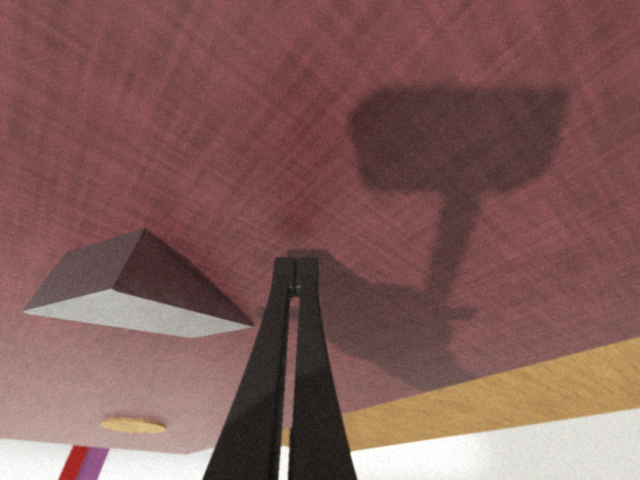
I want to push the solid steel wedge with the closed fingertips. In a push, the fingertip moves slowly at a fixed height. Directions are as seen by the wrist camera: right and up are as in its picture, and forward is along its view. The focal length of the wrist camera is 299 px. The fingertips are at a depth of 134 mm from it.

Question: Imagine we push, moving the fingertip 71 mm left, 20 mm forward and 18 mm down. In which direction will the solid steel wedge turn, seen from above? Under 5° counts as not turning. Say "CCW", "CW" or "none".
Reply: none

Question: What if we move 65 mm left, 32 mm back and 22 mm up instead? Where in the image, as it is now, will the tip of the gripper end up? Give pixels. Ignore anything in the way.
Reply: (99, 206)

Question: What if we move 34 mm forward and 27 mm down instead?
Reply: (301, 306)

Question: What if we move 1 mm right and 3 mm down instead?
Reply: (299, 269)

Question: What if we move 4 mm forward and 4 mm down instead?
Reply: (297, 270)
